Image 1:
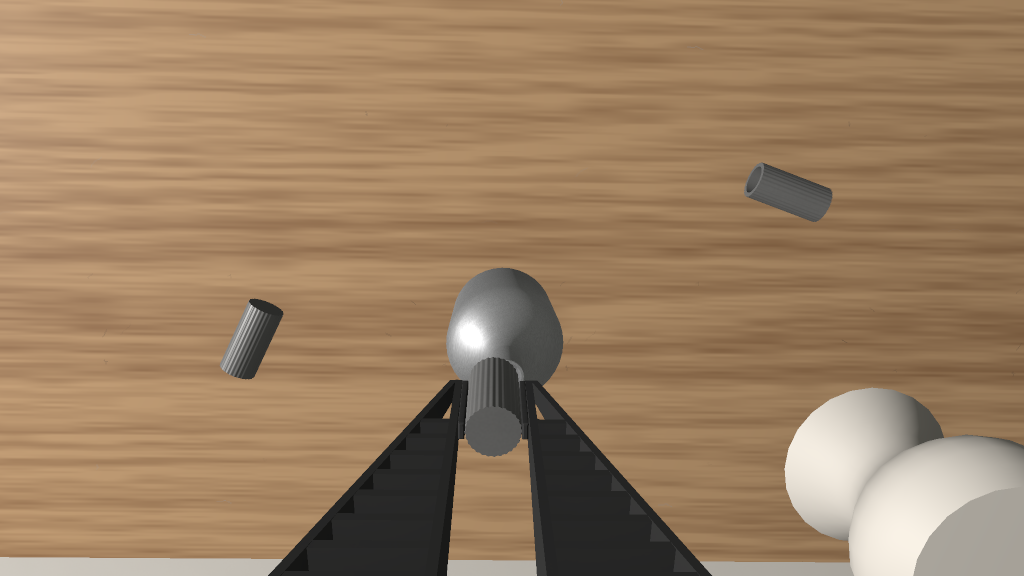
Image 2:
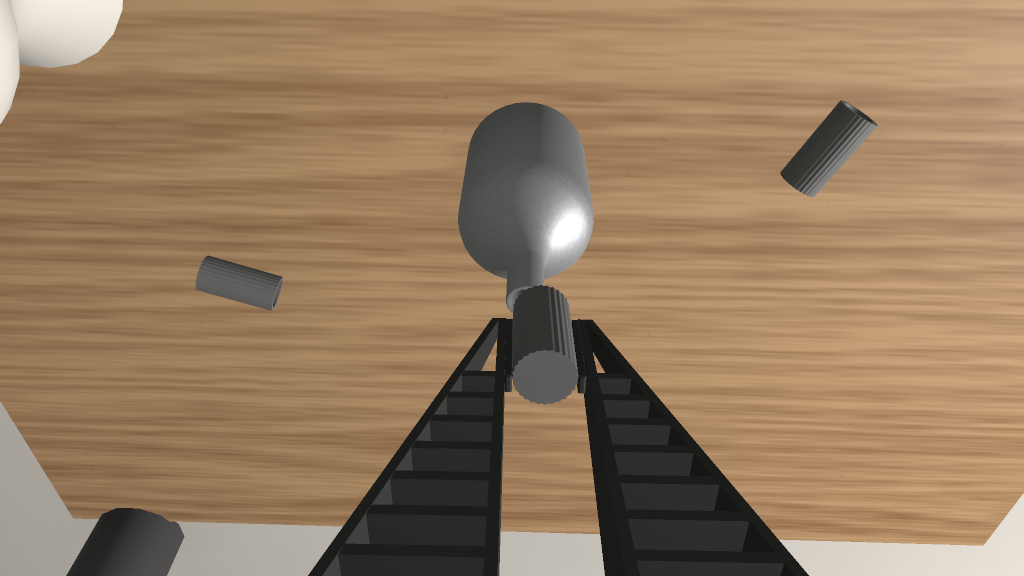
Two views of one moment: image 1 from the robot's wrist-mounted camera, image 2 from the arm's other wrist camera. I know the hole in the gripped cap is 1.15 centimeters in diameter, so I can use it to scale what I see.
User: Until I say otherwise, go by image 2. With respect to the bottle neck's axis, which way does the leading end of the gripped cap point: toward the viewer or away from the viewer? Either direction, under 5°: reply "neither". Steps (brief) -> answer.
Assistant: If it were straight, the gripped cap would be seen about 38° from end-on
It's seen about 30° from end-on
Its rear end leans 38 - 30 = 8° toward the viewer, so its leading end points away from the viewer
Answer: Away
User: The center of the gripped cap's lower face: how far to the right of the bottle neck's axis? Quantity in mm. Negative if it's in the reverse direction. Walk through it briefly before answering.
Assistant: Leading end at [541, 310], bottle neck at [525, 302]
Gap along the axis ≈ 3.2 mm
Pushed straight on, it lands at [541, 302]
Its miss has a component of 15.6 px to the right
Scale that way ≈ 3.67 px/mm
Offset = 15.6 / 3.67 = 4.3 mm
Answer: 4.3
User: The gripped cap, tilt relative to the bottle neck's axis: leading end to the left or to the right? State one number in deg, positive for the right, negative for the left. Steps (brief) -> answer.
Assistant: Leading end at [541, 310]
30 mm back along its center line: [545, 374]
If it were straight, that would be at [543, 389]
The difference has a component of 1.6 px to the right
At about 4.32 px/mm, that's 1.6 / 4.32 = 0.4 mm
Its rear end leans asin(0.4 / 30) = 1° that way, so its leading end points to the left
Answer: -1
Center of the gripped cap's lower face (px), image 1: [493, 379]
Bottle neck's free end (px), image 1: [507, 376]
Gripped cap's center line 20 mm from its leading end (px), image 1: [493, 411]
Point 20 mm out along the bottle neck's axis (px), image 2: [525, 351]
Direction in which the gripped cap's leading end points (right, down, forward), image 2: [0.02, -0.47, 0.88]
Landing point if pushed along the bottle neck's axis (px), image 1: [493, 376]
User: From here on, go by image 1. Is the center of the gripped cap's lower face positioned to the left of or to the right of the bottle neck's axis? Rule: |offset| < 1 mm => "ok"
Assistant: Left
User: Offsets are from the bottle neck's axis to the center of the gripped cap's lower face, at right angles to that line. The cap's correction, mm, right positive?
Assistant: 4.3 mm
